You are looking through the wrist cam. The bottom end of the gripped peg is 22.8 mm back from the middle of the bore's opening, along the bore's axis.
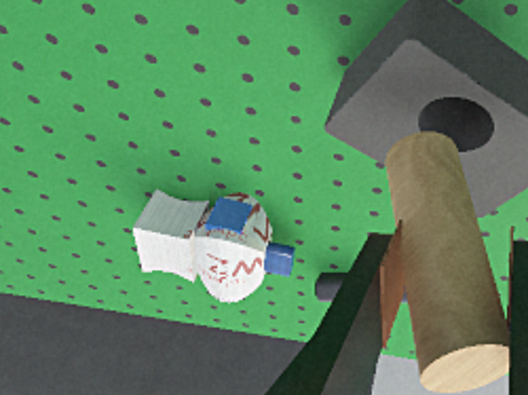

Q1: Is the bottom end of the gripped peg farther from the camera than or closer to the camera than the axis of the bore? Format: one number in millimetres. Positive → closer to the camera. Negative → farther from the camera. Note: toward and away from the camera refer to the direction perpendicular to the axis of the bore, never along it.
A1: +9
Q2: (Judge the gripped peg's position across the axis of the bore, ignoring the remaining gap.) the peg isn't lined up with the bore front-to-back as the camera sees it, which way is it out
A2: forward, toward the camera
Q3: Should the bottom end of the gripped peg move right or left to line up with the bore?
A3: Right
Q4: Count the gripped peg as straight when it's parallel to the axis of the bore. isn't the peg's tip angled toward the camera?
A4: no
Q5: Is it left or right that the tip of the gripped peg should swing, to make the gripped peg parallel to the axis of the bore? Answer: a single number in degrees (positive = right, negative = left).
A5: +17
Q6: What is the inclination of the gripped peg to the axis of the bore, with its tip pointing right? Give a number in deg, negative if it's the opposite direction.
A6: -17
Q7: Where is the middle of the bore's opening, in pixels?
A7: (456, 125)
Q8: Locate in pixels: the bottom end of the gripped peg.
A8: (421, 158)
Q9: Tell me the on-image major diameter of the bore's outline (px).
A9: 77 px
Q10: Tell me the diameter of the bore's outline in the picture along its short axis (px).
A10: 54 px
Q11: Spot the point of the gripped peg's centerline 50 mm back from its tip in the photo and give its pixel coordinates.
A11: (463, 345)
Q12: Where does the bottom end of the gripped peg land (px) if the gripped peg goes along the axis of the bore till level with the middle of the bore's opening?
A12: (433, 98)
